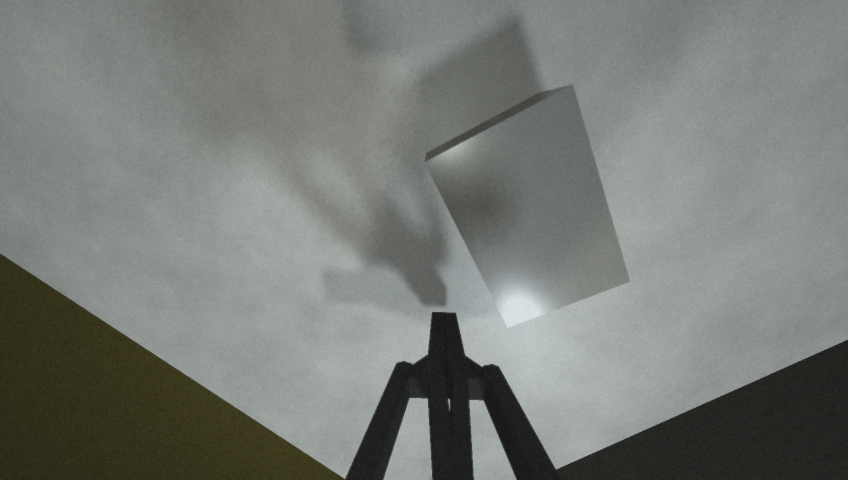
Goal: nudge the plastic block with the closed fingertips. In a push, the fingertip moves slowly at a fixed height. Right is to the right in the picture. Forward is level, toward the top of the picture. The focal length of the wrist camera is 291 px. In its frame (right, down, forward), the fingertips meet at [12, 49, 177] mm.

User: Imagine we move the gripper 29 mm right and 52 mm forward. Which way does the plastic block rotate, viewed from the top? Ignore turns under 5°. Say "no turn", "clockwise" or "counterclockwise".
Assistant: counterclockwise

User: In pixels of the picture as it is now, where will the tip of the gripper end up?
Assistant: [500, 242]
